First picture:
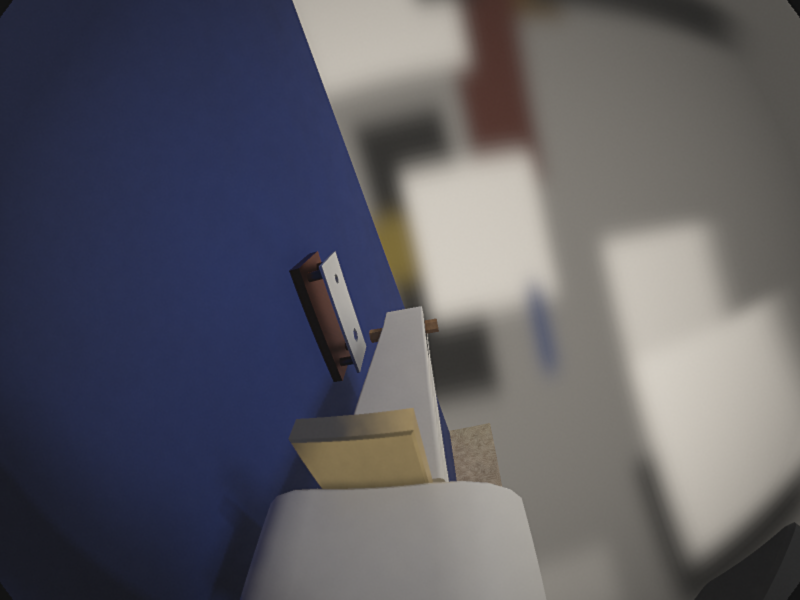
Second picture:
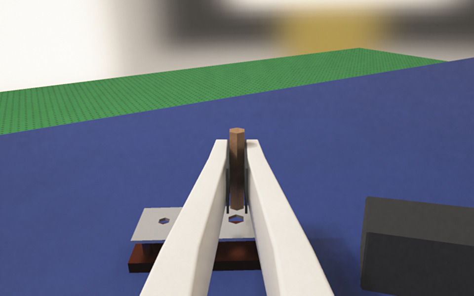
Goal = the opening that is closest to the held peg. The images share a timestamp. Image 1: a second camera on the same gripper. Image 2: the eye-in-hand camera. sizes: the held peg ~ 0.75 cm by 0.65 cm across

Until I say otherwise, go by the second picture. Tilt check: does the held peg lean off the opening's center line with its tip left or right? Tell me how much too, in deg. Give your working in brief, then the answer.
Tip at [236, 206]
30 mm back along its center line: [236, 147]
If it were straight, that would be at [234, 147]
The difference has a component of 2.1 px right
At about 2.27 px/mm, that's 2.1 / 2.27 = 0.9 mm
Its rear end leans asin(0.9 / 30) = 2° that way, so its tip points left
Answer: left, 2°
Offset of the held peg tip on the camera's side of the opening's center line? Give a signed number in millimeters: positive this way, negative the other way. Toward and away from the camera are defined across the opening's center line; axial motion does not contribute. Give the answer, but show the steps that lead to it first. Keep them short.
The second picture: tip at [236, 206], opening at [236, 219]
The first picture: tip at [370, 336], opening at [355, 334]
Let g be the gap along the axis, d the offset away from the second picture's camera, and s the offset to the right in the second picture
s ≈ 0.7 mm
In the second picture it looks 5.8 mm out along the axis: 0.84 g + 0.55 d = 5.8
In the first picture it looks 2.5 mm across the axis (down is positive): -0.48 d + 0.88 s = 2.5
Solving: g = 9.5 mm, d = -3.9 mm
Answer: +3.9
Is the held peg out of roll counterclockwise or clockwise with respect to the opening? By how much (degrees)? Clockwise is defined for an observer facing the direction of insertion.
Hard to tell from this view: somewhere between 19° clockwise and 9° counterclockwise. I'd look again from closer, or from another side.
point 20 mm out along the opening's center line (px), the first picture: [389, 328]
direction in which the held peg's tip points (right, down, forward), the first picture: [-0.98, 0.18, 0.10]
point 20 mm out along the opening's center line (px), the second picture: [234, 182]
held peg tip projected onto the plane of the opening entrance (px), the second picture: [237, 223]
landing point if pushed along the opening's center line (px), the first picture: [355, 339]
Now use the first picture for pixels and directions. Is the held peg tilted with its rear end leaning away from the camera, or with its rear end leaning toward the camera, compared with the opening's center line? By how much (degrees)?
away, 1°
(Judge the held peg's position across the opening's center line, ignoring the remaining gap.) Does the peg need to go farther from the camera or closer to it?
Farther from the camera, by 3.1 mm.
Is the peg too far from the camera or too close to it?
Too close to the camera, by 3.1 mm.
